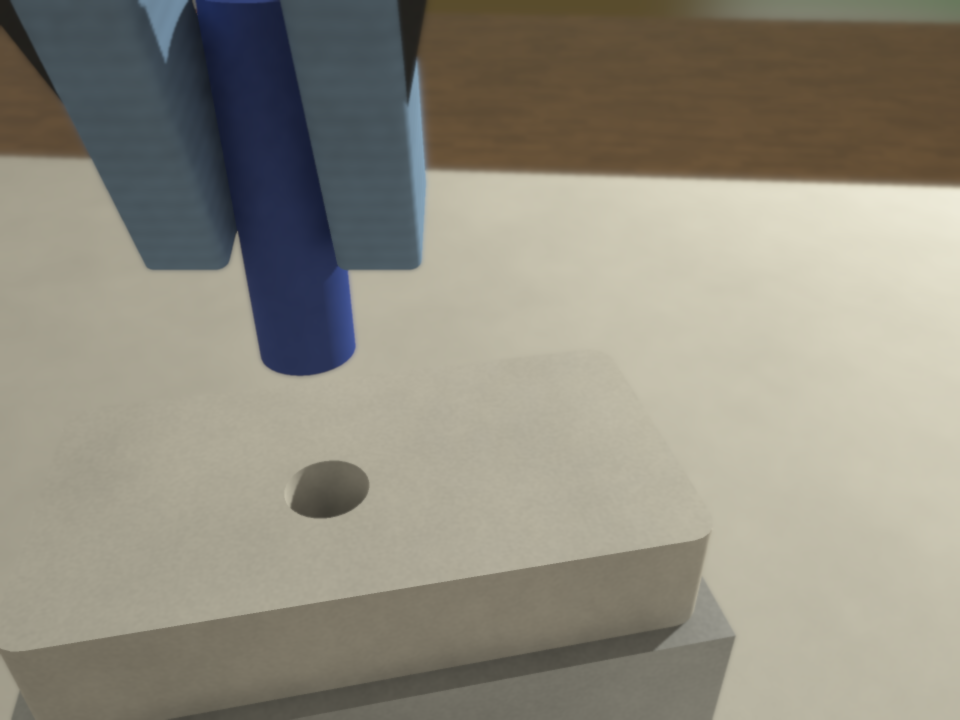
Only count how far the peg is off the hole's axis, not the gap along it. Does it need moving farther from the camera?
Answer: Yes.
